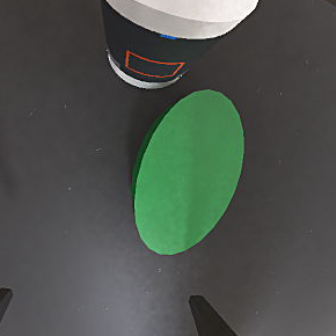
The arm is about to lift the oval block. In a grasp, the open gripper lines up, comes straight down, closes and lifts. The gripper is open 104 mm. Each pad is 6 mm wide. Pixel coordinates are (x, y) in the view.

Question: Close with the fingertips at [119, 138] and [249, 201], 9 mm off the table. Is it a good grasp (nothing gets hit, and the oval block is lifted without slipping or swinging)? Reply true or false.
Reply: true
